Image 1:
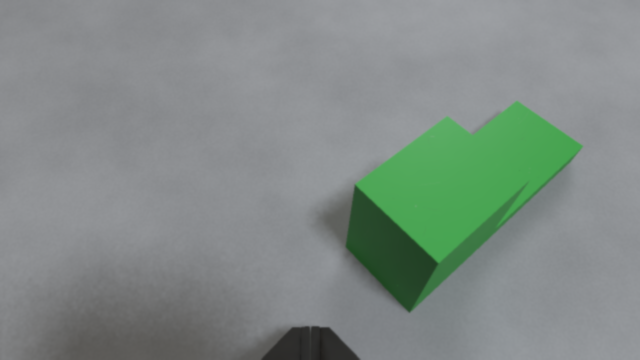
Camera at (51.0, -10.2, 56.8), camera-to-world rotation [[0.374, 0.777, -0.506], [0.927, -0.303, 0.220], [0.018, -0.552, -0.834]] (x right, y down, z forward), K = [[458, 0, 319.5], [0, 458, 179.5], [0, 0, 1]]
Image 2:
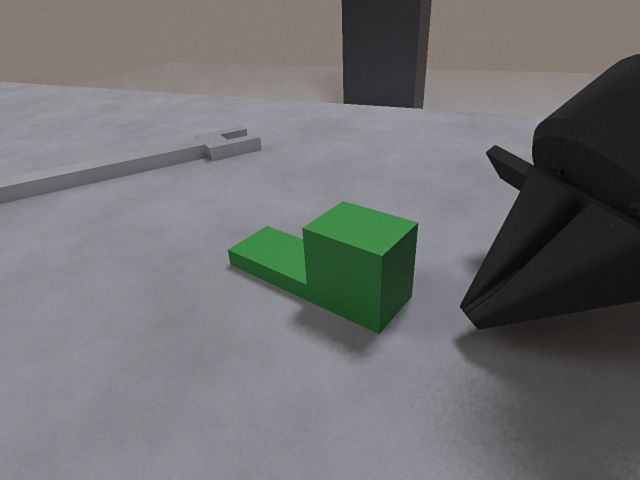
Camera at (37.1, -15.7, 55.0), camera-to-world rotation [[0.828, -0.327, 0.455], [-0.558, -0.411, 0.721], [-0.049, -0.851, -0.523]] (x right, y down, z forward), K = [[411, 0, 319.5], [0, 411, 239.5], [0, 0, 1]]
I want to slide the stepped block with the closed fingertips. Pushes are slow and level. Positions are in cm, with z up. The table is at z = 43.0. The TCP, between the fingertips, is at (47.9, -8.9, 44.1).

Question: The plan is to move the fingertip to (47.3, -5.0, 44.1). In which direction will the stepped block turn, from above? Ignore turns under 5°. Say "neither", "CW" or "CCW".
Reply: CCW
